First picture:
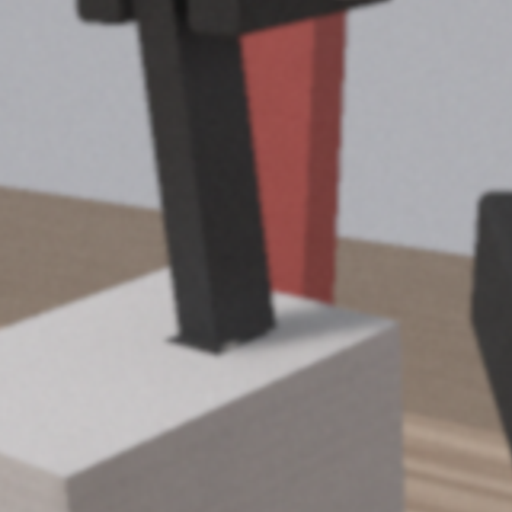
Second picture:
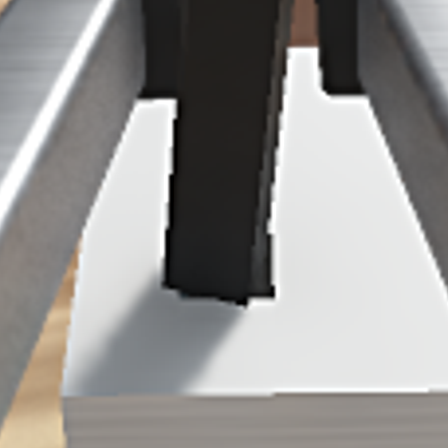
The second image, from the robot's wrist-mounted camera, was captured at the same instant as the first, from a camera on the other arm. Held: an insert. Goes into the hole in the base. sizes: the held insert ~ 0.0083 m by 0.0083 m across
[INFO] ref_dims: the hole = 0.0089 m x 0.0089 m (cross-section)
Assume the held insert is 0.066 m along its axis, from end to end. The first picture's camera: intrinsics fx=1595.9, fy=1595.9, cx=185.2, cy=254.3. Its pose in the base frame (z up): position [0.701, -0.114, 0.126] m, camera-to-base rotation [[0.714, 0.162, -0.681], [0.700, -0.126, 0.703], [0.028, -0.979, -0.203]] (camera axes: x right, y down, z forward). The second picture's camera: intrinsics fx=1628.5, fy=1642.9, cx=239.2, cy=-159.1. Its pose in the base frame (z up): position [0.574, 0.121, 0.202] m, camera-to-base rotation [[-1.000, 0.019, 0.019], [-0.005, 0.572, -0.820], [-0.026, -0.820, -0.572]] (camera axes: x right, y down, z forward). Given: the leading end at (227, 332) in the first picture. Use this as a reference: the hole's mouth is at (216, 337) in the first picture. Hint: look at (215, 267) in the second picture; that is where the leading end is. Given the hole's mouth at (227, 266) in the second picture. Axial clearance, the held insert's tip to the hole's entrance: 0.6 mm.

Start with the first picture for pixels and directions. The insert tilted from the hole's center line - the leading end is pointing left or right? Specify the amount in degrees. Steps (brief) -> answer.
Leading end at (227, 332)
30 mm back along its center line: (193, 73)
If it were straight, that would be at (211, 75)
The difference has a component of 18.0 px left
At about 9.06 px/mm, that's 18.0 / 9.06 = 2.0 mm
Its tail end leans asin(2.0 / 30) = 4° that way, so its leading end points right
=> Right, 4°
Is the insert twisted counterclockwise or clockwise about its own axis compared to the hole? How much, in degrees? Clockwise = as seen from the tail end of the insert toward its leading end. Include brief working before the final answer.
Across its leading end, its midline runs from (197, 341) to (256, 323)
Matched to the hole, that would run from (202, 342) to (251, 322)
So it's rolled about 13° clockwise
=> Clockwise, 13°
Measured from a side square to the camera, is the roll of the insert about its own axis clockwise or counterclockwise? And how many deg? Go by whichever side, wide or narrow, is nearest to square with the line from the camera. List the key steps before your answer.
Across its leading end, its midline runs from (197, 341) to (256, 323)
Square to the camera, that would run from (191, 336) to (263, 327)
So it's rolled about 32° counterclockwise
=> Counterclockwise, 32°
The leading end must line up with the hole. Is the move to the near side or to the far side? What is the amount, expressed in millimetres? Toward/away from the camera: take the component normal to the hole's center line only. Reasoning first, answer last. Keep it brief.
The first picture: leading end at (227, 332), hole at (216, 337)
The second picture: leading end at (215, 267), hole at (227, 266)
Let g be the gap along the axis, d the offset away from the first picture's camera, and s the offset to the right in the first picture
s ≈ 1.3 mm
In the first picture it looks 0.5 mm out along the axis: 0.94 g + 0.34 d = 0.5
In the second picture it looks 0.0 mm out along the axis: 0.75 g - 0.5 d - 0.45 s = 0.0
Solving: g = 0.6 mm, d = -0.2 mm
=> Far side, 0.2 mm
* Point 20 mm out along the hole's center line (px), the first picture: (205, 169)
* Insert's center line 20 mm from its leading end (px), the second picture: (231, 95)
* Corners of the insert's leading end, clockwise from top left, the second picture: (184, 229), (267, 248), (247, 307), (161, 287)
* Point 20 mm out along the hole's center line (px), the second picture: (221, 94)
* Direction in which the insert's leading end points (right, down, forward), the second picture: [-0.08, 0.88, 0.47]
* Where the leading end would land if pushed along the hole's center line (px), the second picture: (215, 272)
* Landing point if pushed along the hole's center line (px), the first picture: (227, 337)
